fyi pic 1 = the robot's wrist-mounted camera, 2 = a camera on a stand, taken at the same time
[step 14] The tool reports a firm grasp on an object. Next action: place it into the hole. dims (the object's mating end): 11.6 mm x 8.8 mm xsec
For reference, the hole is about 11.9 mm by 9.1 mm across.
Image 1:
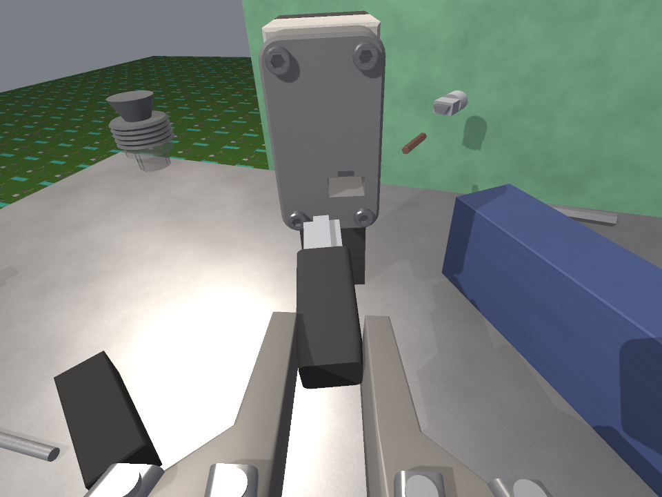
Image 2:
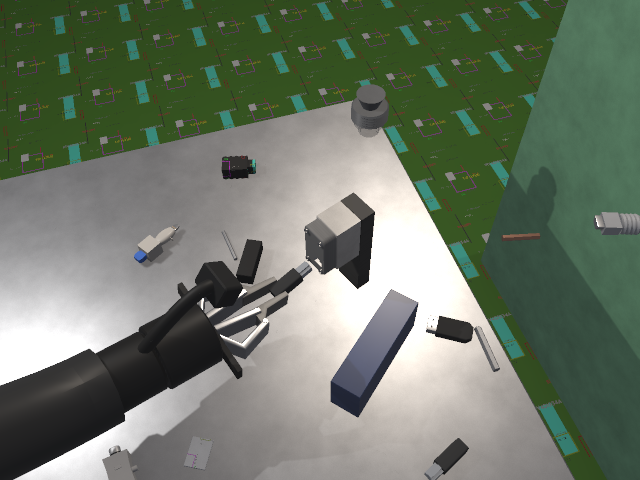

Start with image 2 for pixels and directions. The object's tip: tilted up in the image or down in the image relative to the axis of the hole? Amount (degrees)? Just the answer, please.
6° up
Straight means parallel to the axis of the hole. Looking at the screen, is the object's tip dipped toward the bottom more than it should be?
No
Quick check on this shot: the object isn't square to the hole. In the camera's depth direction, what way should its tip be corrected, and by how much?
Away from the camera, 7°
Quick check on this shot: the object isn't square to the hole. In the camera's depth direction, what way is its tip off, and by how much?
Toward the camera, 7°
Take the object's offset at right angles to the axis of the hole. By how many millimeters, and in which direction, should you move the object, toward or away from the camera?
14.0 mm toward the camera
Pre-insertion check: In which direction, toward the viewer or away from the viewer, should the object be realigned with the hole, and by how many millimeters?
Toward the viewer, 14.0 mm
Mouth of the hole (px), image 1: (346,187)
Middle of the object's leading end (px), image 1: (322,227)
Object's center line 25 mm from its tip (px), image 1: (326,287)
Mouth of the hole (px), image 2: (317,261)
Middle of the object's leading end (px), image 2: (308,265)
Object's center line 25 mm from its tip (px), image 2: (291,280)
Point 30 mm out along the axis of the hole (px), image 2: (295,276)
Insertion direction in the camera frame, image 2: [0.79, -0.51, 0.35]
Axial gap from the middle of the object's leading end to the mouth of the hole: 0.64 cm
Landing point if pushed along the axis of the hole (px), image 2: (313,262)
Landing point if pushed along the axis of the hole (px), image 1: (322,217)
